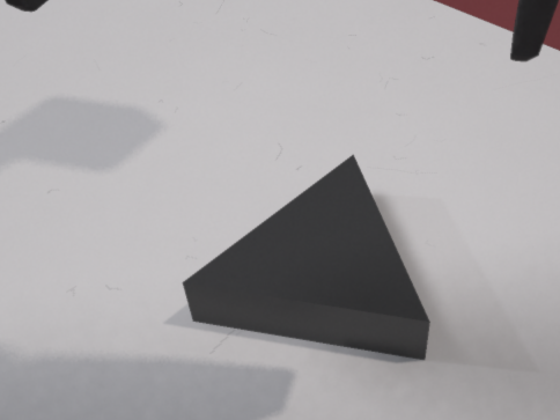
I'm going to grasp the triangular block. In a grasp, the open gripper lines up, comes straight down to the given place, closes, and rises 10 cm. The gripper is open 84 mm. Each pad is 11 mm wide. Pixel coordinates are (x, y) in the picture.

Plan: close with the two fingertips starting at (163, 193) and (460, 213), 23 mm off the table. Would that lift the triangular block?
No.
